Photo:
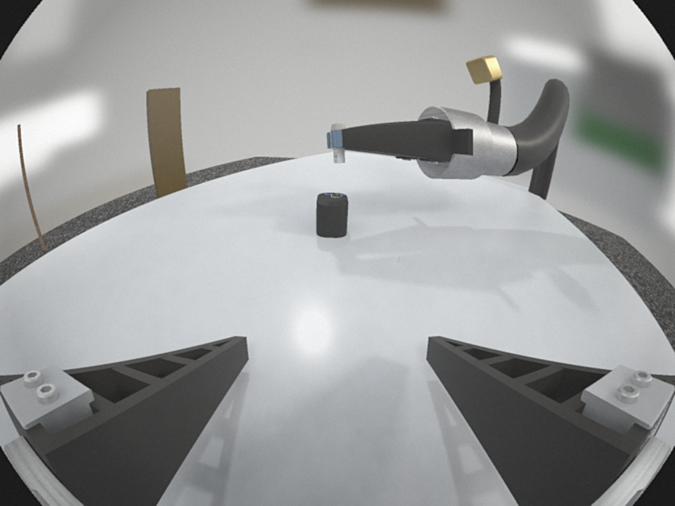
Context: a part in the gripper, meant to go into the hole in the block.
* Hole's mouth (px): (336, 195)
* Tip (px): (339, 163)
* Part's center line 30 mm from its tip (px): (338, 127)
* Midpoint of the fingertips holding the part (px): (329, 139)
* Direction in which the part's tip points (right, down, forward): [0.05, 0.91, 0.40]
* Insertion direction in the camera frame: [-0.04, 0.87, 0.49]
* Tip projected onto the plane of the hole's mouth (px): (338, 194)
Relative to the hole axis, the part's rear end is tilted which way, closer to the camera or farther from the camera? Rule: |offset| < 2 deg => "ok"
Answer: Farther
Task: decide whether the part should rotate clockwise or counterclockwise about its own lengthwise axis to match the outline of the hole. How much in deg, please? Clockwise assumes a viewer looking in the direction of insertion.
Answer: Unclear from this view: somewhere between 48 deg clockwise and 0 deg. I'd look again from closer, or from another side.
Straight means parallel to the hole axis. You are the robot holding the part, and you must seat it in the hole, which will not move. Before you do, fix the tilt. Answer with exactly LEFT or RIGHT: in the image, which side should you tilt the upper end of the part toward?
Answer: RIGHT
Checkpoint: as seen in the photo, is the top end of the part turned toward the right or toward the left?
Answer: left
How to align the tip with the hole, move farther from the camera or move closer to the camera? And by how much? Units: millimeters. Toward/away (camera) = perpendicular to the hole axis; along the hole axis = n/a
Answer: Can't tell exactly from this view: somewhere between 5.0 mm closer and 8.0 mm farther. I'd look again from closer, or from another side.
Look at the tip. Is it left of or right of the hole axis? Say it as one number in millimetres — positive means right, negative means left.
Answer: 1.7
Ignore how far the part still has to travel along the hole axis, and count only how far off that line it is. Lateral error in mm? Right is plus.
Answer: 1.7 mm
